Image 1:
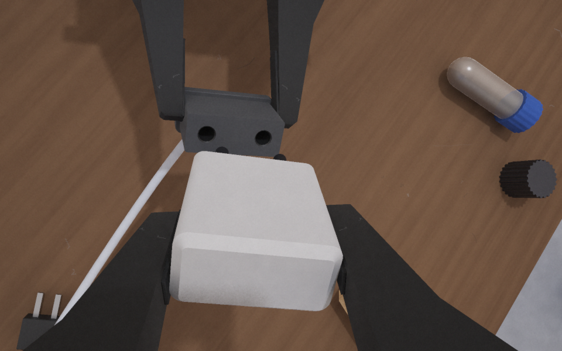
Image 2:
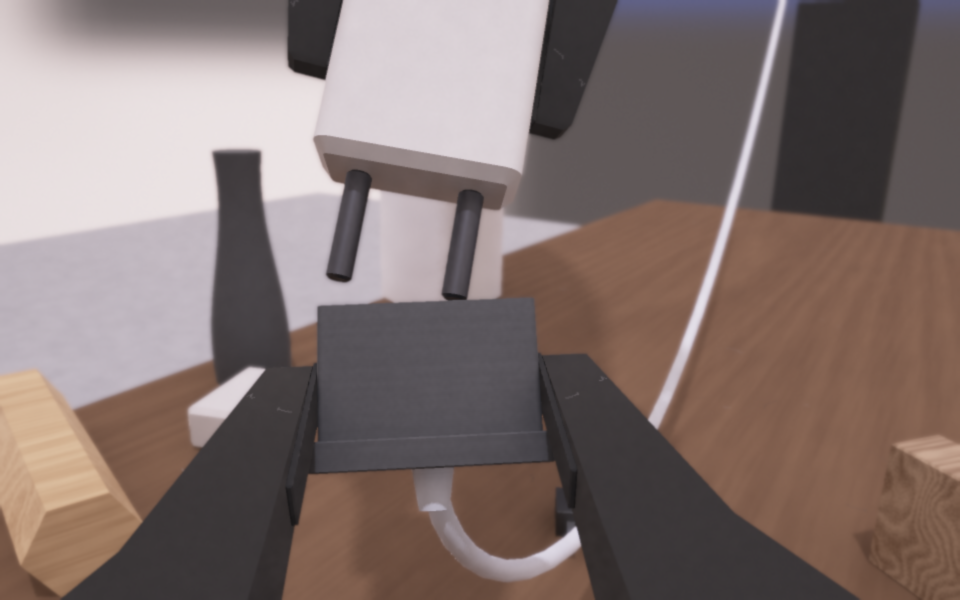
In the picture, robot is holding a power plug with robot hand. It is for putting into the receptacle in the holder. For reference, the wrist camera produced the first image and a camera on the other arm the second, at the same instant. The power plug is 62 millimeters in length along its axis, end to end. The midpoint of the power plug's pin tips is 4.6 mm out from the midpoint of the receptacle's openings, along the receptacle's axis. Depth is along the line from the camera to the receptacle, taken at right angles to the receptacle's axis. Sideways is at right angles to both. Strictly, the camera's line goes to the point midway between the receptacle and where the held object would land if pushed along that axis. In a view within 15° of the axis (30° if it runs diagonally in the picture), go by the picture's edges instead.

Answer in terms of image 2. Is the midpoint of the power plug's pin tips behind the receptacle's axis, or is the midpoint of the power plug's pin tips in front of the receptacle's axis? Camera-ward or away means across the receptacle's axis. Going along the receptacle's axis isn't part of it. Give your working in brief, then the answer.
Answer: Image 2: tip at (396, 289), receptacle at (427, 310)
Image 1: tip at (251, 155), receptacle at (235, 136)
Let g be the gap along the axis, d the offset away from image 2's camera, and s the offset to the right in image 2
s ≈ -4.8 mm
In image 2 it looks 3.5 mm out along the axis: 0.98 g - 0.2 d = 3.5
In image 1 it looks 7.8 mm out along the axis: 0.43 g + 0.78 d - 0.45 s = 7.8
Solving: g = 4.5 mm, d = 4.7 mm
Final answer: behind
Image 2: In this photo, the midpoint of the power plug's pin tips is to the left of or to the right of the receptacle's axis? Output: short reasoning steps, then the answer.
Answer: Tip at (396, 289), receptacle at (427, 310)
Gap along the axis ≈ 4.6 mm
Pushed straight in, it lands at (396, 317)
Its miss has a component of 30.5 px to the left
Scale that way ≈ 6.34 px/mm
Offset = 30.5 / 6.34 = 4.8 mm
Final answer: left
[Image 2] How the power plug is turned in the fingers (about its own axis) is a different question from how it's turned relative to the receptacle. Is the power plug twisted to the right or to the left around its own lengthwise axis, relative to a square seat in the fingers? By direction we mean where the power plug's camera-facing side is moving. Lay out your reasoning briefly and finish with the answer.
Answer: Across its tip, its midline runs from (325, 277) to (466, 301)
Square in the fingers, that would run from (324, 275) to (464, 303)
So it's rolled about 10° to the left
Final answer: left
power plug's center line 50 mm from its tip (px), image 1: (254, 244)
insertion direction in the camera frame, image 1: [-0.28, -0.46, 0.84]
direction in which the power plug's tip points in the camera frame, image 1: [-0.08, -0.44, 0.89]
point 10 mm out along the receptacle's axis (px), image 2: (424, 248)
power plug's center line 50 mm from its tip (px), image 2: (446, 18)
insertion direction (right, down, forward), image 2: [0.05, 0.98, -0.22]
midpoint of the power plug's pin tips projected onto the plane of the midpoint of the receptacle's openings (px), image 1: (248, 150)
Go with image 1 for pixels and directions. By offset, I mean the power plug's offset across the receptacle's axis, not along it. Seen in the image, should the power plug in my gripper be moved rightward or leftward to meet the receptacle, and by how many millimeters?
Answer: Leftward, 1.7 mm
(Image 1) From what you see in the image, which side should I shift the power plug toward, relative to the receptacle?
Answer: The left
